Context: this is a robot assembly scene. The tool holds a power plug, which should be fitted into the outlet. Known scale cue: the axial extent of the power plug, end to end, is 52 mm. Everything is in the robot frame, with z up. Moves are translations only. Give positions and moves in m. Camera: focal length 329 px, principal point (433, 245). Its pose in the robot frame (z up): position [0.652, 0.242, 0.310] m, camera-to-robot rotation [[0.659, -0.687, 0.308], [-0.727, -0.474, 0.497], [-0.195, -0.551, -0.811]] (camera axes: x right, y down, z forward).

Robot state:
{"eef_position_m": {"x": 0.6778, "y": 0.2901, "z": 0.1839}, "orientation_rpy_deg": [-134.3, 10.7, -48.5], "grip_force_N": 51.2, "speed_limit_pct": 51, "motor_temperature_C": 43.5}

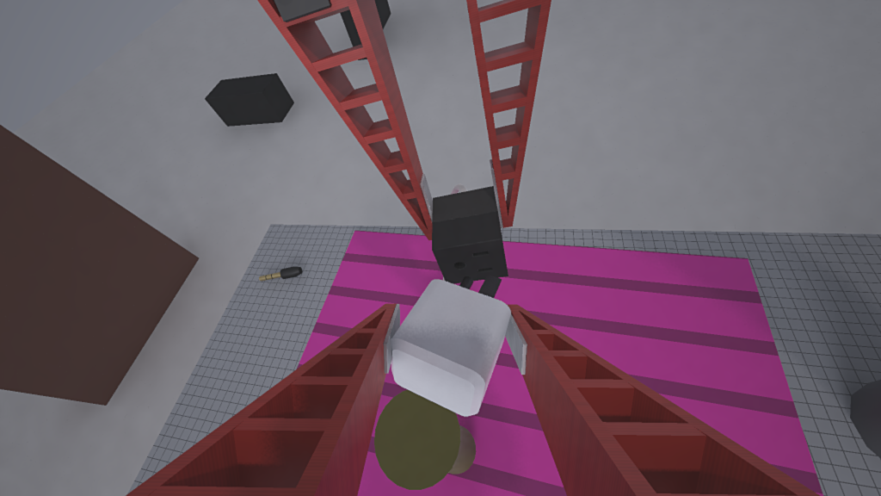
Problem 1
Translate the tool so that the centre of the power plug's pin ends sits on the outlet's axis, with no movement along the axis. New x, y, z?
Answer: {"x": 0.6753, "y": 0.2925, "z": 0.1823}

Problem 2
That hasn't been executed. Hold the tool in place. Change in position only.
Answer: {"x": 0.0000, "y": 0.0000, "z": 0.0000}
